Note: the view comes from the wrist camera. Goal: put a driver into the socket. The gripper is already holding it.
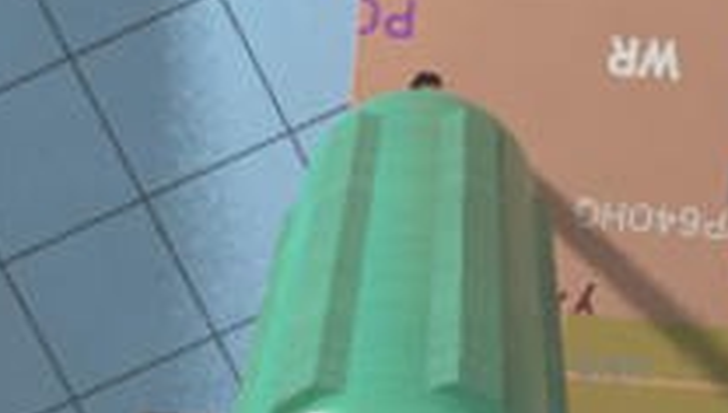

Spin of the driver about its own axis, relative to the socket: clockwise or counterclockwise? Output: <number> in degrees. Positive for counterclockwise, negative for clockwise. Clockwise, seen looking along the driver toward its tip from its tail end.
0

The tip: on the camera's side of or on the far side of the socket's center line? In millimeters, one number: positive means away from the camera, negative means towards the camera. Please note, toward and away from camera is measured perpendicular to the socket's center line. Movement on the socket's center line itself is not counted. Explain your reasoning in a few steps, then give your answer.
Tip at [427, 99], socket at [427, 87]
Gap along the axis ≈ 2.5 mm
Pushed straight in, it lands at [426, 92]
Its miss has a component of 4.8 px away from the camera
Scale that way ≈ 9.89 px/mm
Offset = 4.8 / 9.89 = 0.5 mm
=> 0.5

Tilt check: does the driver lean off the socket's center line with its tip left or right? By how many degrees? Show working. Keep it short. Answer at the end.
Tip at [427, 99]
50 mm back along its center line: [414, 268]
If it were straight, that would be at [442, 277]
The difference has a component of 27.9 px left
At about 12.94 px/mm, that's 27.9 / 12.94 = 2.2 mm
Its tail end leans asin(2.2 / 50) = 3° that way, so its tip points right
=> Right, 3°

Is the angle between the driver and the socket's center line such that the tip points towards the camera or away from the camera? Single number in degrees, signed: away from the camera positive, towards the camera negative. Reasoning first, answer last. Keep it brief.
If it were straight, the driver would be seen about 16° from end-on
It's seen about 15° from end-on
Its tail end leans 16 - 15 = 1° towards the camera, so its tip points away from the camera
=> 1
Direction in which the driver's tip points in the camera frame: [0.03, -0.25, 0.97]
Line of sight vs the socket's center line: 16°
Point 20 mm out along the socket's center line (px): [432, 147]
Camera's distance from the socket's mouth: 24.6 cm
